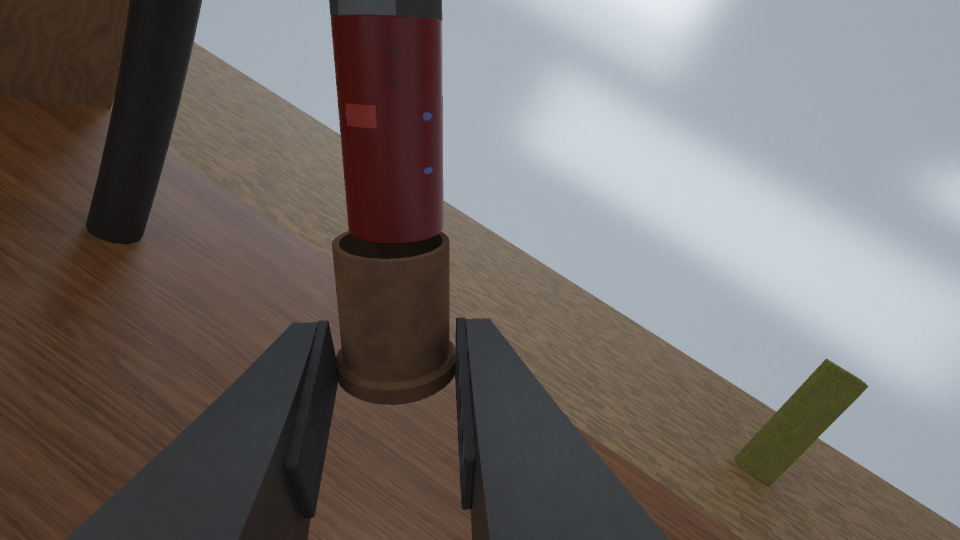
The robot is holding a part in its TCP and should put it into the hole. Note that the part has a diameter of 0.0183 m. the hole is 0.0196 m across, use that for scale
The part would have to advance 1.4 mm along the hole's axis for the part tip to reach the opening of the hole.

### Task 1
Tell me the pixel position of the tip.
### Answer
(396, 228)

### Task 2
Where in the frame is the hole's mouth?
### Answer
(391, 240)

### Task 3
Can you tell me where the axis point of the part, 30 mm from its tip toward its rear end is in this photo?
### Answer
(389, 63)

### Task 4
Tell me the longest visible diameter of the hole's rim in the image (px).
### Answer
104 px

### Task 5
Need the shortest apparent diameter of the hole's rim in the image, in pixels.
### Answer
33 px

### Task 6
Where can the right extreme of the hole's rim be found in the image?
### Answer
(442, 238)

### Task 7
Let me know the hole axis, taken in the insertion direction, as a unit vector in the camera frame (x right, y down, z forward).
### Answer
[-0.02, 0.93, 0.38]

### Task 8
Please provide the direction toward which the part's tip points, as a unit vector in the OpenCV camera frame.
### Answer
[-0.02, 0.92, 0.40]

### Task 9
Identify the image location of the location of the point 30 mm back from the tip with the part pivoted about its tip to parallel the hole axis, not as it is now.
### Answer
(389, 63)

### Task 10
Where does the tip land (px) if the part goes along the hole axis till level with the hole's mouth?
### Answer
(397, 235)

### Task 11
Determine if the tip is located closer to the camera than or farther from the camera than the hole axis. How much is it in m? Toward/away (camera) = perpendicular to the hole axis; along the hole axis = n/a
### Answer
Farther, 0.0030 m

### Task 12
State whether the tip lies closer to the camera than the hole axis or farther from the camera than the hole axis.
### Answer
Farther

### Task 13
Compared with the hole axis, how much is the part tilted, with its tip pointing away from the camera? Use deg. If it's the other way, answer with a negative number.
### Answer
1.2

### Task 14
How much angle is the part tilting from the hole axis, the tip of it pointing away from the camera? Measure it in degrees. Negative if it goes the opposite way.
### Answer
1.2

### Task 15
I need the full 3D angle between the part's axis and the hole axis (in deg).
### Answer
1.2°

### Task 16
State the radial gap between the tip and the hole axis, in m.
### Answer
0.0032 m
